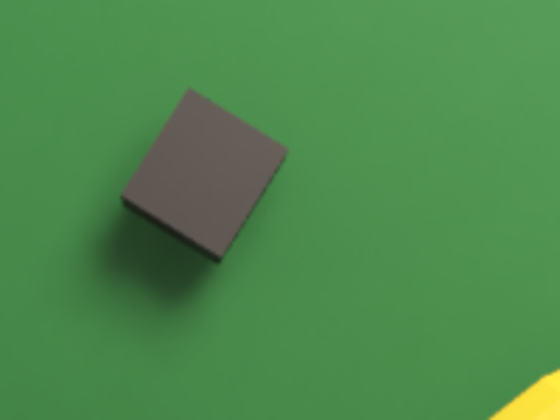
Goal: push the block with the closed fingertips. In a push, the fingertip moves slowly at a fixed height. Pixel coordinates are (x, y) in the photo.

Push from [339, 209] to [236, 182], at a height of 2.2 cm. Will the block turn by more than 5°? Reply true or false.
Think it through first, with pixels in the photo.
In the photo, it goes mostly left.
The center of mass is at [203, 177]. Projected to the push's height, it's at [204, 173].
The push's line passes through the center of mass.
Pushing left, through the center of mass, slides it with almost no turn.
Answer: false
